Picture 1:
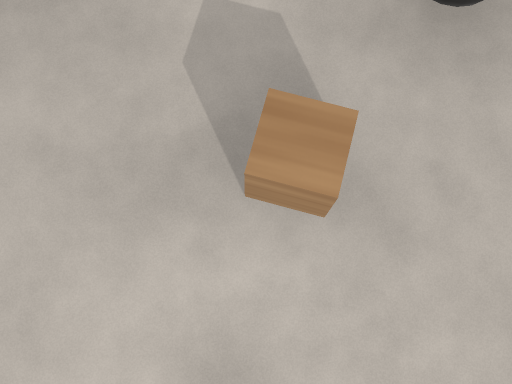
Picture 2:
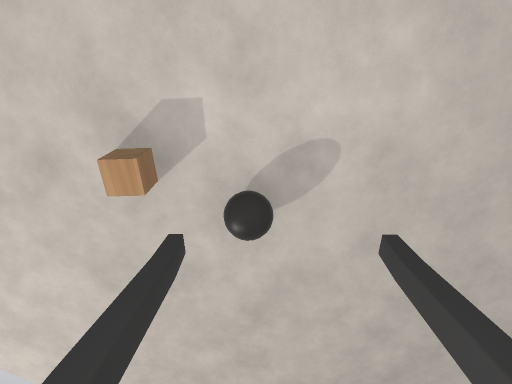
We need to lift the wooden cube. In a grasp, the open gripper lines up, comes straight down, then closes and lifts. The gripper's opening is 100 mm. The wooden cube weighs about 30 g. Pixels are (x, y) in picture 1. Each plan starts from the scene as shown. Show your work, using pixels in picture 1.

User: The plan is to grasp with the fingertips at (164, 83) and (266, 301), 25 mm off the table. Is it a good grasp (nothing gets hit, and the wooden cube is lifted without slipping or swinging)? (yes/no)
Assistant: Way in: clear.
Between the pads: nothing. They close 6 mm to the side of it.
Answer: no

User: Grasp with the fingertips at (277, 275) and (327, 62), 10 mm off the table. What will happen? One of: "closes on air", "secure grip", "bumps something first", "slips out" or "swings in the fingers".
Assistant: Way in: clear.
The fingers overlap it by 26 mm from their tips.
Width at the pads: 36 mm
Once gripped, the pads press on it head-on.
Weight: about 30 g
Center of mass: (298, 156), 3 mm horizontally from the middle of where it's gripped
The pads can hold that.
Answer: secure grip

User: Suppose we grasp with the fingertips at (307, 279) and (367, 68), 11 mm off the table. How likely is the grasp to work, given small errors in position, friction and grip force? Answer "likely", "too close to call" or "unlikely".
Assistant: Way in: clear.
The fingers overlap it by 26 mm from their tips.
Width at the pads: 36 mm
Once gripped, the pads press on it head-on.
Weight: about 30 g
Center of mass: (298, 156), 17 mm horizontally from the middle of where it's gripped
The pads can hold that.
Answer: likely
